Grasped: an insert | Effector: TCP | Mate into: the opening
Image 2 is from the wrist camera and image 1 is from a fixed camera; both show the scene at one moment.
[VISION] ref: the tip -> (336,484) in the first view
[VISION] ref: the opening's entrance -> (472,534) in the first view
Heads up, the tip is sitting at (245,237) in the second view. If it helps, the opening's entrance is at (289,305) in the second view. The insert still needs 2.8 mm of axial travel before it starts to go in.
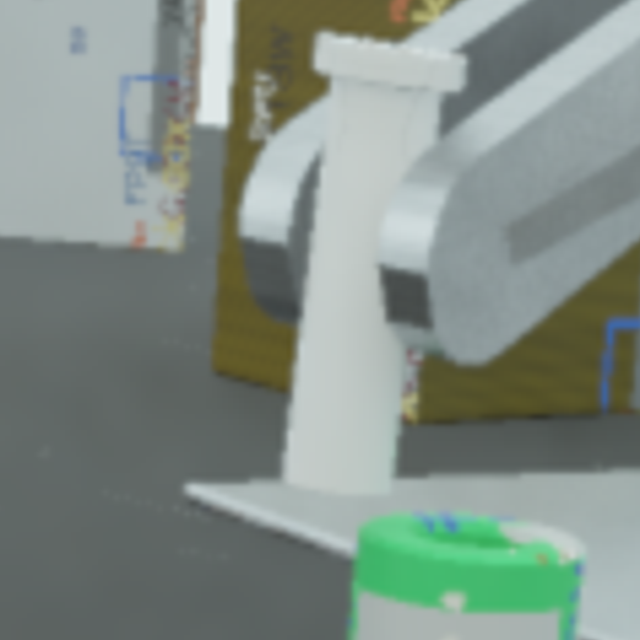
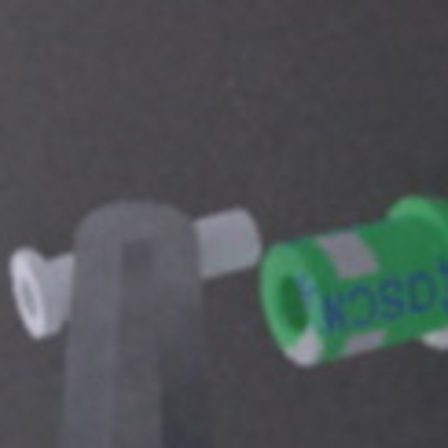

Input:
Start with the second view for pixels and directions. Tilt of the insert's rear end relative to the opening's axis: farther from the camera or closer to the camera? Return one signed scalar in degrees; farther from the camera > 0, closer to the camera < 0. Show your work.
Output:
Tip at (245,237)
20 mm back along its center line: (87,281)
If it were straight, that would be at (84,272)
The difference has a component of 0.6 px closer to the camera
At about 2.75 px/mm, that's 0.6 / 2.75 = 0.2 mm
Its rear end leans asin(0.2 / 20) = 1° that way, so its tip points farther from the camera
Answer: -1

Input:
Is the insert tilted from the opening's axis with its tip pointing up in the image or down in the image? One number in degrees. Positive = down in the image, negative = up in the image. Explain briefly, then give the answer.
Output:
Tip at (245,237)
20 mm back along its center line: (87,281)
If it were straight, that would be at (84,272)
The difference has a component of 9.6 px down in the image
At about 9.06 px/mm, that's 9.6 / 9.06 = 1.1 mm
Its rear end leans asin(1.1 / 20) = 3° that way, so its tip points up in the image
Answer: -3

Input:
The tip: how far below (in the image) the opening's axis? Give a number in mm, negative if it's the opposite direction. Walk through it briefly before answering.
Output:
Tip at (245,237), opening at (289,305)
Gap along the axis ≈ 2.8 mm
Pushed straight in, it lands at (267,232)
Its miss has a component of 76.0 px up in the image
Scale that way ≈ 8.71 px/mm
Offset = 76.0 / 8.71 = 8.7 mm
Answer: -8.7

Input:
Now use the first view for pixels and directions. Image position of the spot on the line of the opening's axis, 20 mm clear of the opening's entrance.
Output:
(498,217)

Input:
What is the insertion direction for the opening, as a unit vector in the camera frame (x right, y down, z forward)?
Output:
[-0.11, 0.97, 0.23]

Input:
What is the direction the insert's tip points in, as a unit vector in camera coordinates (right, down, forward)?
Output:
[-0.16, 0.97, 0.20]

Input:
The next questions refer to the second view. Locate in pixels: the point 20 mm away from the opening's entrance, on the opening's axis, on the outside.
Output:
(128,343)

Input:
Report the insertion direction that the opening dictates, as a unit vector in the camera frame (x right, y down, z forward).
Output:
[0.93, -0.16, 0.34]

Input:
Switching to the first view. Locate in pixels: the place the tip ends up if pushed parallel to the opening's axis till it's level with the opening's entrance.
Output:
(333,528)
